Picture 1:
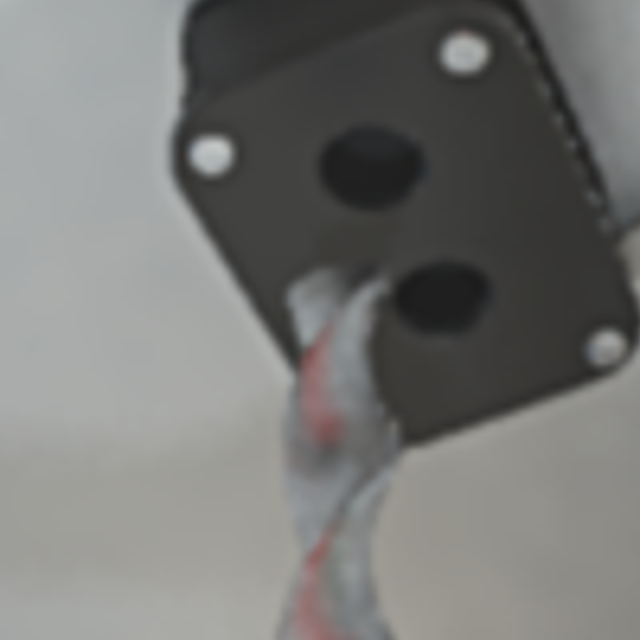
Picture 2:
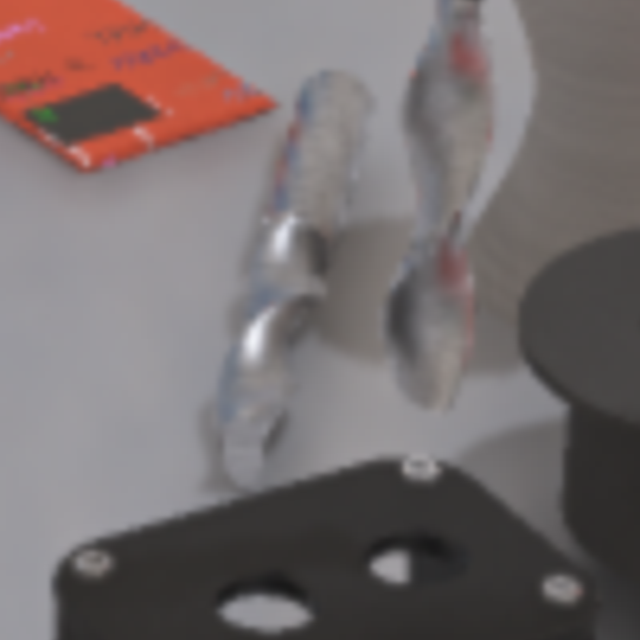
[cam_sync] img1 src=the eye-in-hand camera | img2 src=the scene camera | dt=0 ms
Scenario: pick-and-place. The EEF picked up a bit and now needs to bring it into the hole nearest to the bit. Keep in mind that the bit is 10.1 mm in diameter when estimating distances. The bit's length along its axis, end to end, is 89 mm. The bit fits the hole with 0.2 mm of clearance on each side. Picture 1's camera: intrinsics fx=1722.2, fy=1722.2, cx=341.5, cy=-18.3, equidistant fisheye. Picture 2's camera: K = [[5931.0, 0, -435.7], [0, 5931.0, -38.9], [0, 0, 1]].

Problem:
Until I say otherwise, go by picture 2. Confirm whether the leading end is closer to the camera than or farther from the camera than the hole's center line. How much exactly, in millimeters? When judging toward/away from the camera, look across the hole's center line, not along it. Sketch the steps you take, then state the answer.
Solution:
Picture 2: leading end at (421, 391), hole at (415, 554)
Picture 1: leading end at (342, 285), hole at (371, 172)
Let g be the gap along the axis, d the offset away from picture 2's camera, and s the offset to the right in picture 2
s ≈ -0.5 mm
In picture 2 it looks 17.6 mm out along the axis: 0.84 g + 0.54 d = 17.6
In picture 1 it looks -3.7 mm across the axis (right is positive): -0.96 d + 0.29 s = -3.7
Solving: g = 18.6 mm, d = 3.7 mm
So: Farther, 3.7 mm

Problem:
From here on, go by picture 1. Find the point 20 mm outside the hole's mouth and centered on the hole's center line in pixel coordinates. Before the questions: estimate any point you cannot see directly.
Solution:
(383, 296)

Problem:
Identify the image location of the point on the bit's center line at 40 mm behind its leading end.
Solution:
(342, 604)

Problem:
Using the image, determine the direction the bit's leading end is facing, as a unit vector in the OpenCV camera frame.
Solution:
[0.00, -0.45, 0.90]

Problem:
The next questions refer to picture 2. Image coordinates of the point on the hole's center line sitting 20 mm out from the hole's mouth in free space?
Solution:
(425, 397)

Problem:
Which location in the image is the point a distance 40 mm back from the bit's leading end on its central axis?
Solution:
(452, 56)

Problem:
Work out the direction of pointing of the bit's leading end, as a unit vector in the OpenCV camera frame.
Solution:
[-0.02, 0.91, 0.42]

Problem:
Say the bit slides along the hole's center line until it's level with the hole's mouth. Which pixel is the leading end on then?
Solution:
(411, 535)

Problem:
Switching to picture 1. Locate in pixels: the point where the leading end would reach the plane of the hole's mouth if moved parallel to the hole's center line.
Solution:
(334, 171)
